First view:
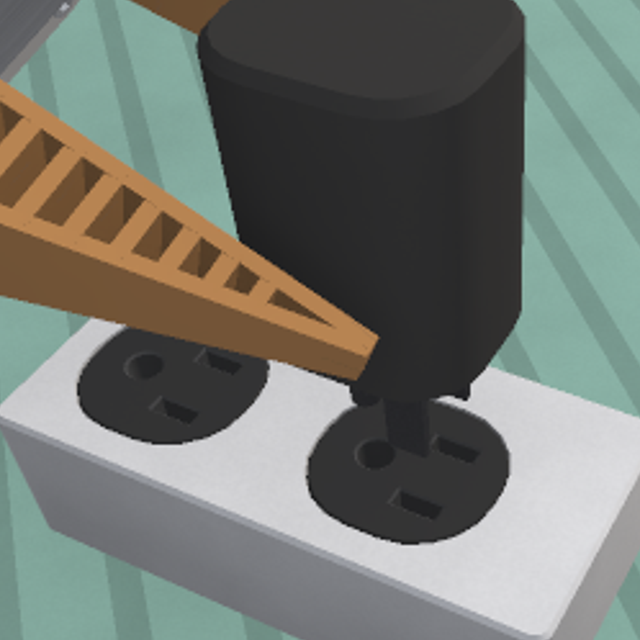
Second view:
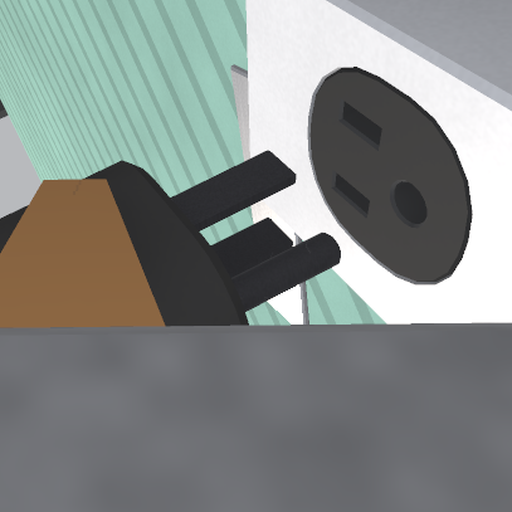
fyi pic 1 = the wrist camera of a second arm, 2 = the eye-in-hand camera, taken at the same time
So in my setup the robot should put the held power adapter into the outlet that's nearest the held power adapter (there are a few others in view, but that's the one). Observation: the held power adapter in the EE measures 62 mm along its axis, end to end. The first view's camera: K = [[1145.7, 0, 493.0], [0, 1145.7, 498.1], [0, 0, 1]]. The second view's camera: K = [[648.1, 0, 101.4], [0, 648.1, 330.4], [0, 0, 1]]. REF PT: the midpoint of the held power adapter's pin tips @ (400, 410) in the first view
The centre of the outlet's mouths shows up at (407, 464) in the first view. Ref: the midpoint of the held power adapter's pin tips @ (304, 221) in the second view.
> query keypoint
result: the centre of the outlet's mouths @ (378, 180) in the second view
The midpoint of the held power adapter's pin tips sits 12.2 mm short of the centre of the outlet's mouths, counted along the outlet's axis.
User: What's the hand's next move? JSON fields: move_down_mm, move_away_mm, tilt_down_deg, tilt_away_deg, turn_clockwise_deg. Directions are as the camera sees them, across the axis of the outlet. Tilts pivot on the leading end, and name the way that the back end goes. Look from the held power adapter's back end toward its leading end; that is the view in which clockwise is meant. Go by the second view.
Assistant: {"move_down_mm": -0.5, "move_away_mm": 0.2, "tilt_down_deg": 0, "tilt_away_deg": 0, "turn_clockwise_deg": 0}
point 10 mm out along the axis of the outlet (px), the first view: (403, 421)
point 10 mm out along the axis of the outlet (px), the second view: (316, 211)
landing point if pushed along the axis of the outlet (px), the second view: (380, 183)
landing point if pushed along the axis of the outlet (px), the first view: (405, 463)
